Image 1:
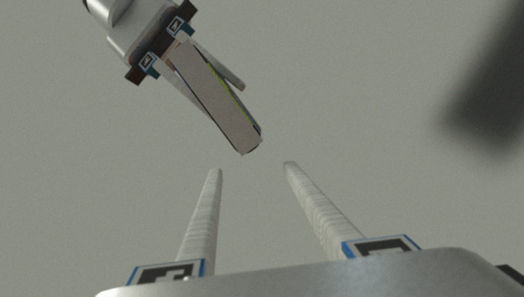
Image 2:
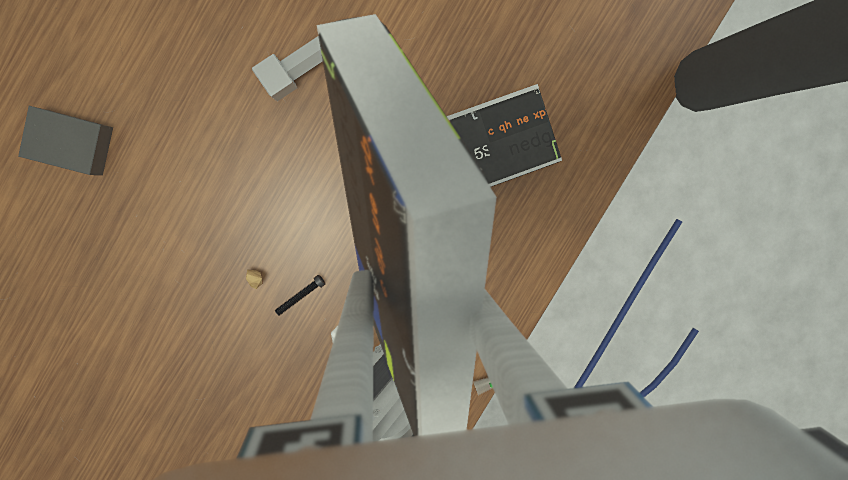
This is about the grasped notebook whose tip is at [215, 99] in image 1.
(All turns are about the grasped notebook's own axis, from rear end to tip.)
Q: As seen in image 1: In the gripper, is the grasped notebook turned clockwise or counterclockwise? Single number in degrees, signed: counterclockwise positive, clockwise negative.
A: -14
